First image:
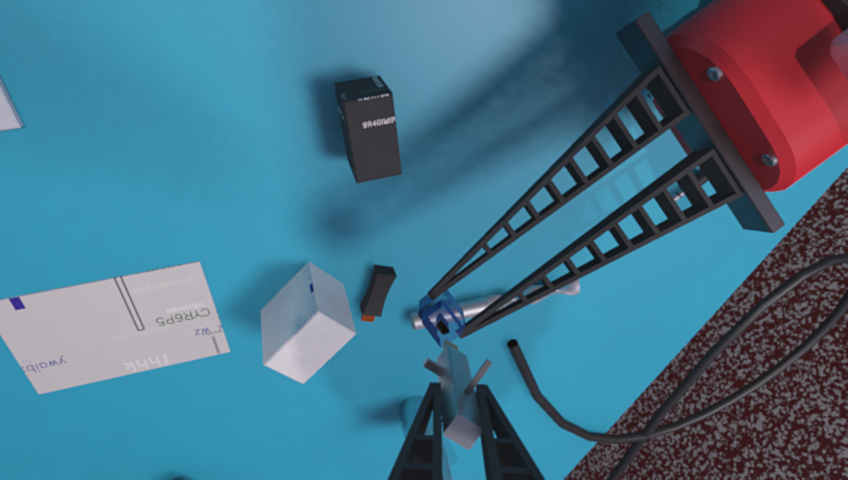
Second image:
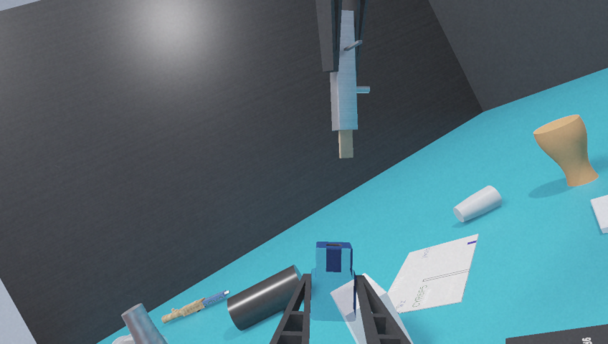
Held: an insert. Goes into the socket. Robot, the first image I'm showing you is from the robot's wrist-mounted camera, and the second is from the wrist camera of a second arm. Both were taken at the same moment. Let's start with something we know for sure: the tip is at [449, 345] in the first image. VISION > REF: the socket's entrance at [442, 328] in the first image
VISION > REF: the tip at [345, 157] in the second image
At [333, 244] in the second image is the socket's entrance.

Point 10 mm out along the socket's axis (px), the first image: [442, 337]
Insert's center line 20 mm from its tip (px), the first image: [454, 376]
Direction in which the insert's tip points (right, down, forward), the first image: [0.00, -0.22, 0.98]
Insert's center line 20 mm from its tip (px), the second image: [343, 96]
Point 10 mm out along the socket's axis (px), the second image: [334, 215]
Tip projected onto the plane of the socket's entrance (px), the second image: [343, 248]
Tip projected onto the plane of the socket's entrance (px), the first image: [447, 314]
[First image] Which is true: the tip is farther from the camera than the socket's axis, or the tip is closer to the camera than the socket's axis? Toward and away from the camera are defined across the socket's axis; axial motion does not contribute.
Closer
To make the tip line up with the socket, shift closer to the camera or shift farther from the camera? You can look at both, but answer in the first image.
Farther
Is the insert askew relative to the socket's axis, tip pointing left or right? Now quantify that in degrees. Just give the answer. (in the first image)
2° left
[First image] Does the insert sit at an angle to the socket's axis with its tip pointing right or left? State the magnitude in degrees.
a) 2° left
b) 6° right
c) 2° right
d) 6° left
a
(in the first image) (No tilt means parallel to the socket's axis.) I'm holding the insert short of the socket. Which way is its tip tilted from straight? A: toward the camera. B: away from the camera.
A
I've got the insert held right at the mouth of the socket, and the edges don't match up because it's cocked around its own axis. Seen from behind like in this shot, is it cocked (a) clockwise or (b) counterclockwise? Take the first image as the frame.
b
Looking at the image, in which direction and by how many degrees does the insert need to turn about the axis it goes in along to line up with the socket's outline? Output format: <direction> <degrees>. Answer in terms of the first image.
clockwise 21
